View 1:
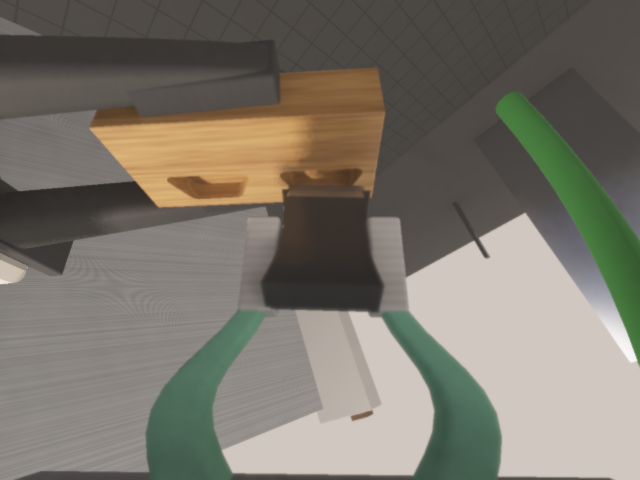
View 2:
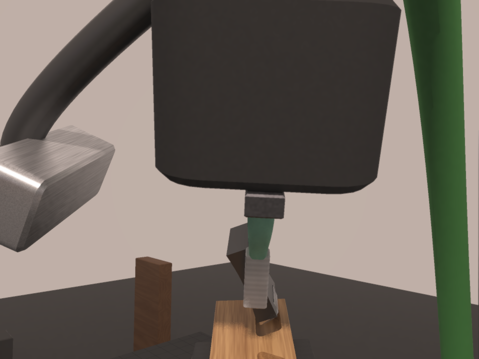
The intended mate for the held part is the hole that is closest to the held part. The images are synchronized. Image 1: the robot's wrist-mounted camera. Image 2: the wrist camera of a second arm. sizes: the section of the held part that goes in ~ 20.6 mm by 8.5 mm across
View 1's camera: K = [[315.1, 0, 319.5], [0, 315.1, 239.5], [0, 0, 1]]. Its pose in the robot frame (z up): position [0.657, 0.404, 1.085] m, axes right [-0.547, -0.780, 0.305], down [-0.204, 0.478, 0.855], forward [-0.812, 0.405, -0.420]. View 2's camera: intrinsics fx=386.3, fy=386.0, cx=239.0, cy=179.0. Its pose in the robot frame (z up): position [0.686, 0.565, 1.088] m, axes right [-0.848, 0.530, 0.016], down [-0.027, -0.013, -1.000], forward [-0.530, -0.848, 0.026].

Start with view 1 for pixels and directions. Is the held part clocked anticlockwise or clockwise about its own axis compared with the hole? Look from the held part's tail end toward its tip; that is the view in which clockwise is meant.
clockwise
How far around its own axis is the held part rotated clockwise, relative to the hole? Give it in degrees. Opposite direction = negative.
3
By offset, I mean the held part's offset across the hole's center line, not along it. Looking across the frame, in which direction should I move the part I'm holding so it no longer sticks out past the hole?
To the left.
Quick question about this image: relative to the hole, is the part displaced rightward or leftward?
It's displaced rightward.
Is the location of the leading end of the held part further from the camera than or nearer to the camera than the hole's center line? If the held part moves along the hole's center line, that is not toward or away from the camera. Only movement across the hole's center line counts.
further
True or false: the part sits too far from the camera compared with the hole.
True
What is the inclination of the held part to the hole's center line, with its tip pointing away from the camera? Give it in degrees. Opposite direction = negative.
19
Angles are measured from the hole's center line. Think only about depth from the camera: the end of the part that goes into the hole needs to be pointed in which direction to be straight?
Toward the camera
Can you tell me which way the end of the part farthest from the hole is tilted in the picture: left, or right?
Left
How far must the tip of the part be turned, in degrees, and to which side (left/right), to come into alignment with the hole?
3 degrees, left
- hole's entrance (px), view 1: x=321, y=182
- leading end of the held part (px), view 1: x=326, y=191
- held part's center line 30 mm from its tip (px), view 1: x=323, y=268
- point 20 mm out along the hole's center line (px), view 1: x=323, y=244
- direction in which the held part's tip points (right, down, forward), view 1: [0.04, -0.67, 0.74]
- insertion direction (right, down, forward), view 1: [-0.02, -0.88, 0.48]
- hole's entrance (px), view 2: x=267, y=318
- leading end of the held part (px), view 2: x=271, y=312
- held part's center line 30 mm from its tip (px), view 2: x=245, y=254
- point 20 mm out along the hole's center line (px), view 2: x=266, y=276
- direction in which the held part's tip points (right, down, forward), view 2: [0.37, 0.89, 0.28]
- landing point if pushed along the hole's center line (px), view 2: x=271, y=316
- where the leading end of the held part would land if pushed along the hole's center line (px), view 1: x=325, y=185
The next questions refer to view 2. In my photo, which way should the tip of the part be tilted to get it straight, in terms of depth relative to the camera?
Toward the camera
